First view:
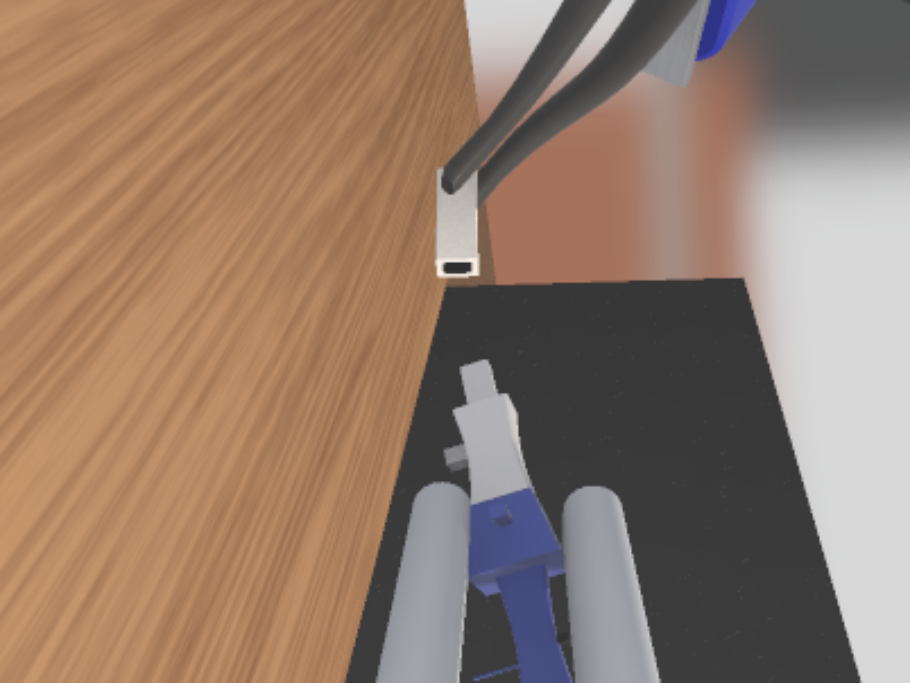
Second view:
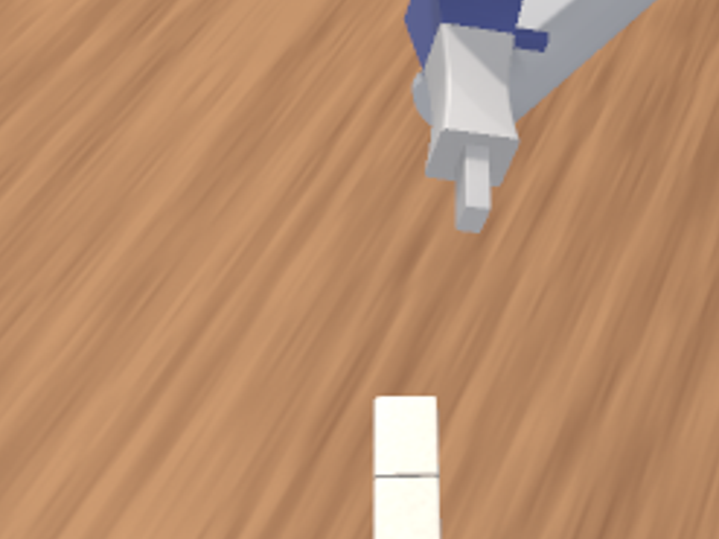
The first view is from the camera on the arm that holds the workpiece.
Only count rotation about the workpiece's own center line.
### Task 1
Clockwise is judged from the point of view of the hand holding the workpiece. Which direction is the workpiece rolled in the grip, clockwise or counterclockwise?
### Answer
Counterclockwise
